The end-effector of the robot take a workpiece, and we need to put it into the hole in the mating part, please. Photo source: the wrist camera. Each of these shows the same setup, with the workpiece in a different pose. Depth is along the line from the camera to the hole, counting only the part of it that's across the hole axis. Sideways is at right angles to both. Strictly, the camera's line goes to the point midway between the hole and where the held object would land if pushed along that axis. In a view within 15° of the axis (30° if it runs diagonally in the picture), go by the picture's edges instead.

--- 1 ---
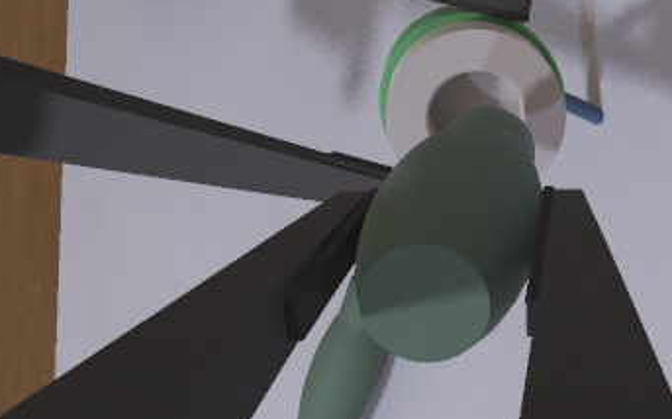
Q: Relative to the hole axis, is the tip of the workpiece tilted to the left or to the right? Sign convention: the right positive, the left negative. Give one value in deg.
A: 10
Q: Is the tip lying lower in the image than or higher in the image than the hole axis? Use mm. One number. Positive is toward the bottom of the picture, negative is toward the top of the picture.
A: 2.7
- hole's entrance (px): (477, 118)

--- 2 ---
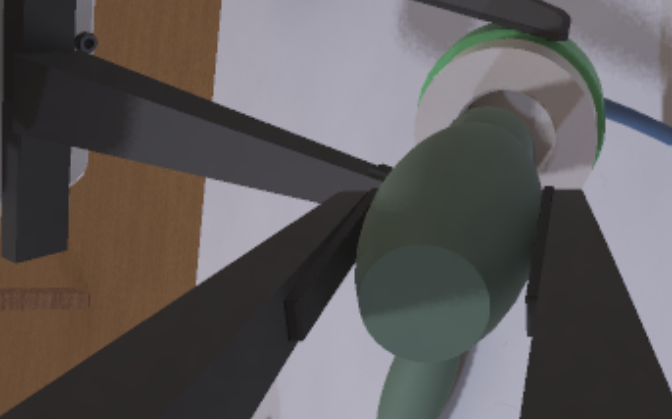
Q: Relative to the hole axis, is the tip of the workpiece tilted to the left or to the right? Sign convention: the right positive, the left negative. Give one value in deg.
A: 0
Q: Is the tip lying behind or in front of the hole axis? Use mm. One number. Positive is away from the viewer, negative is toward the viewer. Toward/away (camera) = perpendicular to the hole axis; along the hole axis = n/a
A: 1.4
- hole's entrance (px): (506, 138)

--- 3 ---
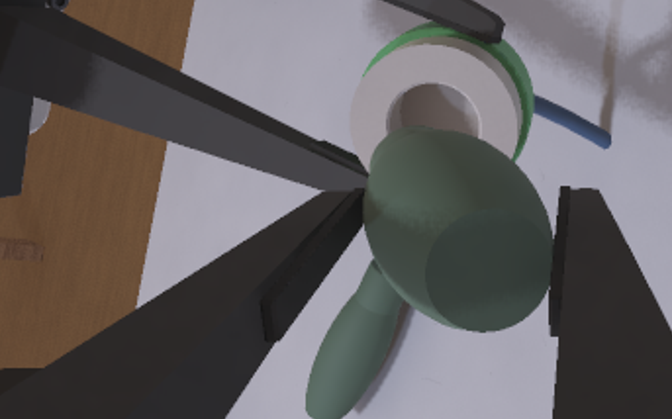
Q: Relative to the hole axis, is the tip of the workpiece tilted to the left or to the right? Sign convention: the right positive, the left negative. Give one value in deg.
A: -18
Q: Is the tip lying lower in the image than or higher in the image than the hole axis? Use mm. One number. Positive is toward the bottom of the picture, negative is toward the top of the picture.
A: 1.7
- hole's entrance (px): (434, 127)

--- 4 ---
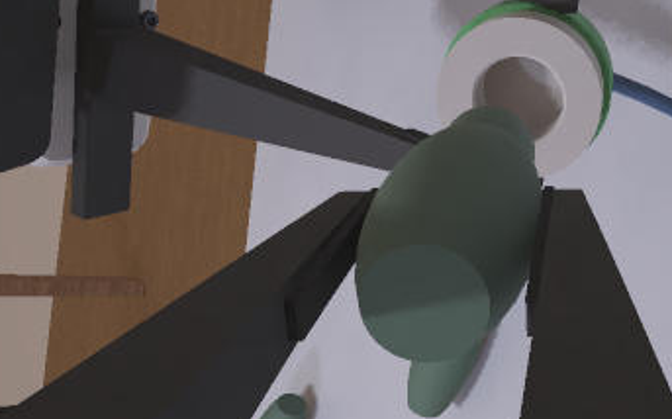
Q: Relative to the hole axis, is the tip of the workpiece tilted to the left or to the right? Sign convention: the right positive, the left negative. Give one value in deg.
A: -3
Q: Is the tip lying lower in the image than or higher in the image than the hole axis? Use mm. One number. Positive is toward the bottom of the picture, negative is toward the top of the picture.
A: 3.4
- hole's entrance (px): (519, 100)

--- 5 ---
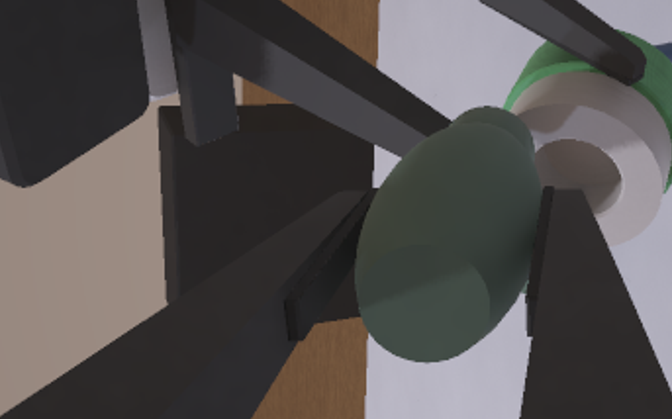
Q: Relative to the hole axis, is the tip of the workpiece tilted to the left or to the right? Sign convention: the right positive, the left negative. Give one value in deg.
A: -4
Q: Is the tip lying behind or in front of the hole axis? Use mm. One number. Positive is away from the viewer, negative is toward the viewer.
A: -2.5
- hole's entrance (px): (574, 180)

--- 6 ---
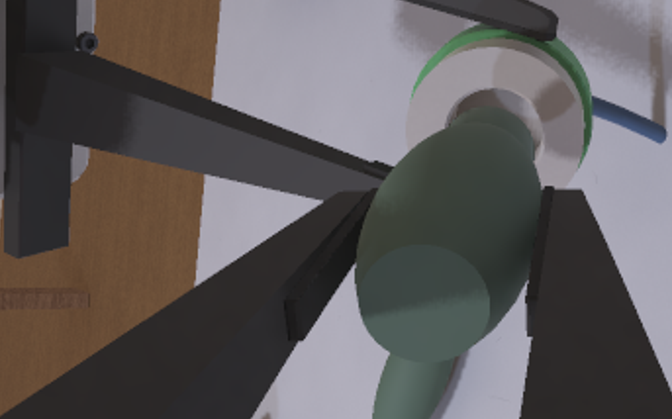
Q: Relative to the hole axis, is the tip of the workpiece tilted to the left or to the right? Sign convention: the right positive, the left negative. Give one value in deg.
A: 0
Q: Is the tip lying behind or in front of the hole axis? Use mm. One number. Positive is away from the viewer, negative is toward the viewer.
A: 0.0
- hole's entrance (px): (495, 135)

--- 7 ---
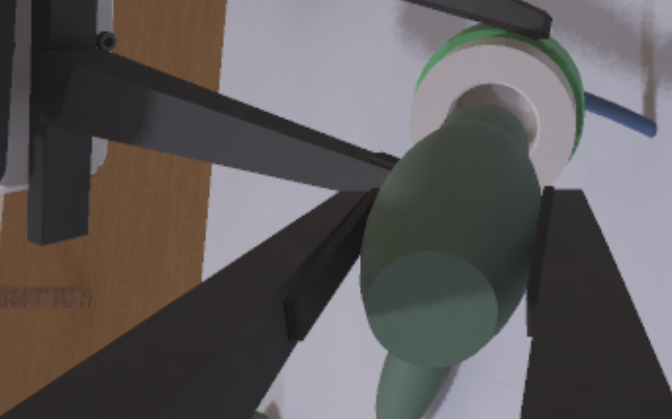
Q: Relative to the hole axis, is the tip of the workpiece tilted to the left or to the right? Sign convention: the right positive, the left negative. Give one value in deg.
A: -2
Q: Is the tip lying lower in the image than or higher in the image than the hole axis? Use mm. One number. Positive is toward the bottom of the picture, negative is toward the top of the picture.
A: -1.9
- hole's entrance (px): (493, 127)

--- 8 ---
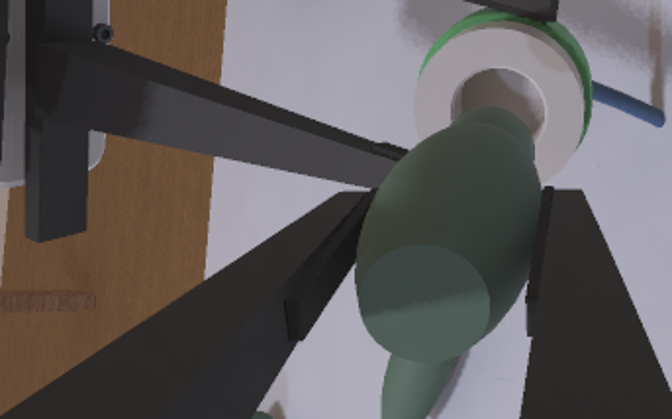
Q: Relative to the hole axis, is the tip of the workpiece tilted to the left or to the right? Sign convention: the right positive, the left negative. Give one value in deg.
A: 0
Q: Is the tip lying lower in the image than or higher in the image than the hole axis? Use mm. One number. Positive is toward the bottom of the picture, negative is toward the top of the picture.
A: 2.1
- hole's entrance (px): (499, 113)
